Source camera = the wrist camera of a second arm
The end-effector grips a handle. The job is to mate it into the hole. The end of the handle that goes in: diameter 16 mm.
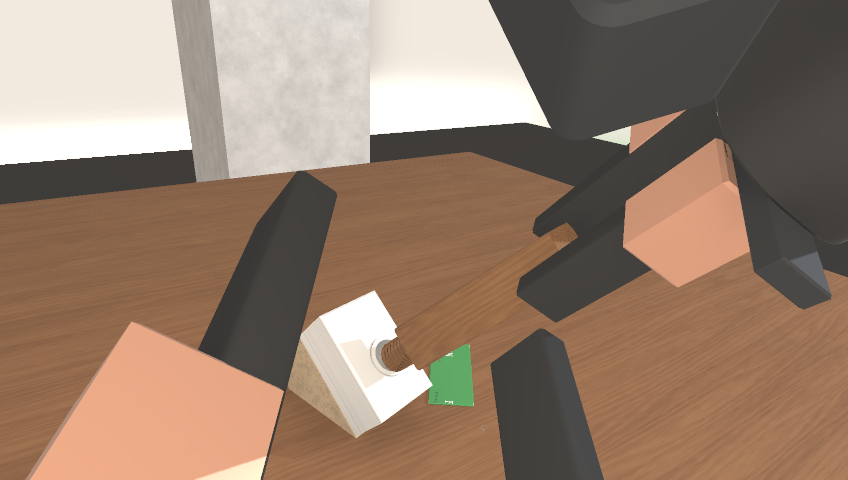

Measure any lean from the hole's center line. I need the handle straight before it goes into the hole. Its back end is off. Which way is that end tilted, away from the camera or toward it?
Away from the camera.
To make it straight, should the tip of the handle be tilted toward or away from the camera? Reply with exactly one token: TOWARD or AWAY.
AWAY
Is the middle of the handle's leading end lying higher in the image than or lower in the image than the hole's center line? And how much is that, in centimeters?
Lower, 0.20 cm
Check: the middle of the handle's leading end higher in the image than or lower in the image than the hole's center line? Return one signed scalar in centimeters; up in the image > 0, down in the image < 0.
-0.20
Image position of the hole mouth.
x=389, y=355
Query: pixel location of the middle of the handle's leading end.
x=393, y=357
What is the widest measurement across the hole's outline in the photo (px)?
33 px
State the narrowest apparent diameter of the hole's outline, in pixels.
27 px
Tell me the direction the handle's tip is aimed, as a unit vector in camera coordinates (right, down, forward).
[-0.61, 0.49, 0.63]
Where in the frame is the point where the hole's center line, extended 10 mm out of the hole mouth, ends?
x=399, y=348
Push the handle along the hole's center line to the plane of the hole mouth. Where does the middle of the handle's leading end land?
x=391, y=358
